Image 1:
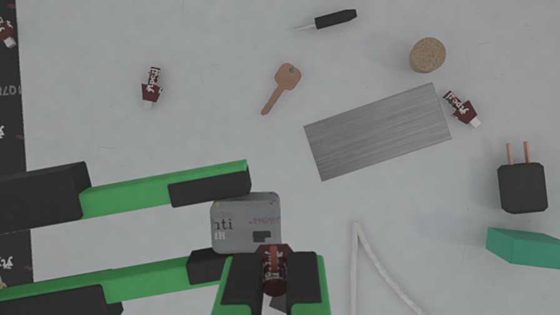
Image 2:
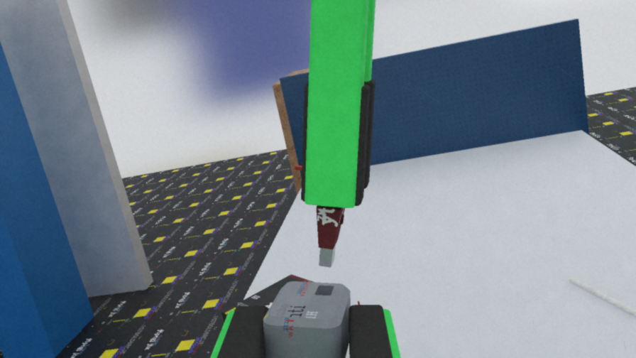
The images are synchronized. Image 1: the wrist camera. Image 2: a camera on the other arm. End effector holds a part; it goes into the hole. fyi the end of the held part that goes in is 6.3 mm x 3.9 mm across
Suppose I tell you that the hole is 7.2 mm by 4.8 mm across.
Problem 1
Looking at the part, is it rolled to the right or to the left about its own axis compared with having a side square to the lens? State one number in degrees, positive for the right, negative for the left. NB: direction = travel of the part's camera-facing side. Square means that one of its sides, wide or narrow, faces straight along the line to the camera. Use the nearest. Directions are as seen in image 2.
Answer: -7
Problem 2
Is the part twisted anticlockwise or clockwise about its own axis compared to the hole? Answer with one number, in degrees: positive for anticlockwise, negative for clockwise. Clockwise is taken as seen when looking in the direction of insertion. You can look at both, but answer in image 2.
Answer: 0
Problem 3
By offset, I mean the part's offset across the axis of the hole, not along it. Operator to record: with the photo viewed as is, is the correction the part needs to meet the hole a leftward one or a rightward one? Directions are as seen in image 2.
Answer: Leftward
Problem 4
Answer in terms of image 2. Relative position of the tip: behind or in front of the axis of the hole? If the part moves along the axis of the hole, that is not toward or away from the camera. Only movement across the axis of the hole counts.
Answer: Behind
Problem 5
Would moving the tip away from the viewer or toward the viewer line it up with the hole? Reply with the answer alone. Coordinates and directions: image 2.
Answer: Toward
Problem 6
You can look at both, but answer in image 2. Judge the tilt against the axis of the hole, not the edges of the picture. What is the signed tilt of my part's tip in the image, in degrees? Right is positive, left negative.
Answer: -6°
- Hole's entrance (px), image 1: [261, 236]
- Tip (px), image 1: [273, 241]
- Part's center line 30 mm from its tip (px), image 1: [274, 282]
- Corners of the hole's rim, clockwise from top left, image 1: [252, 231], [270, 230], [271, 242], [252, 242]
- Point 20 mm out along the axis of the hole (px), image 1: [259, 255]
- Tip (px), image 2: [326, 263]
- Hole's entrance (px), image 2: [324, 290]
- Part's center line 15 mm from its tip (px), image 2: [331, 215]
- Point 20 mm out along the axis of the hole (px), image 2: [323, 225]
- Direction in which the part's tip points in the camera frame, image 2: [-0.09, 0.98, 0.20]
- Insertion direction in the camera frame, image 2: [0.02, 0.98, 0.22]
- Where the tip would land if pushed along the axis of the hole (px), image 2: [326, 284]
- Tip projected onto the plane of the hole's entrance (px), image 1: [273, 236]
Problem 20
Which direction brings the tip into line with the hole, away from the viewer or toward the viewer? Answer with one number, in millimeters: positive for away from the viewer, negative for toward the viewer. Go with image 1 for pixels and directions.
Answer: 1
